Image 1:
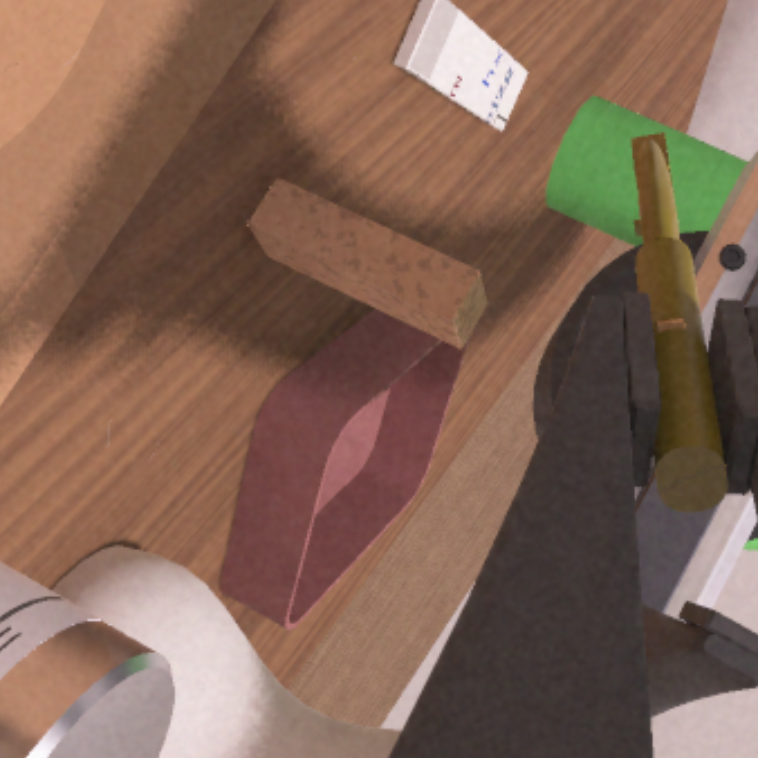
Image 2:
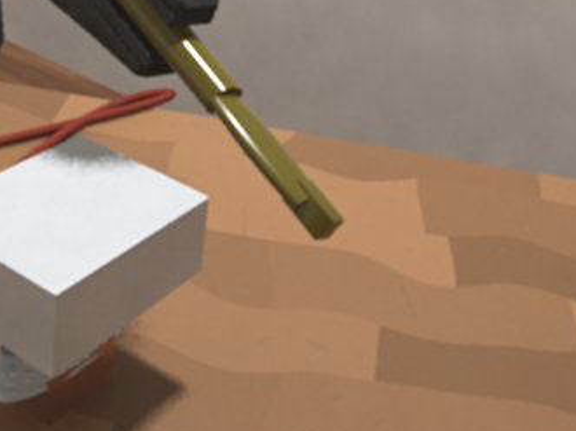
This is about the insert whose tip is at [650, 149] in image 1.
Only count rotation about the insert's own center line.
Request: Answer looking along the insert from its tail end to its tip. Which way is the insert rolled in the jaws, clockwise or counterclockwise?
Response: Counterclockwise
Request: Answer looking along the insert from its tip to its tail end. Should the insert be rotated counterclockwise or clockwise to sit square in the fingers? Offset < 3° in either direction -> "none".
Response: Counterclockwise
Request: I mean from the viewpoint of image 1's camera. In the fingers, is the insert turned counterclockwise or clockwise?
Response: Counterclockwise
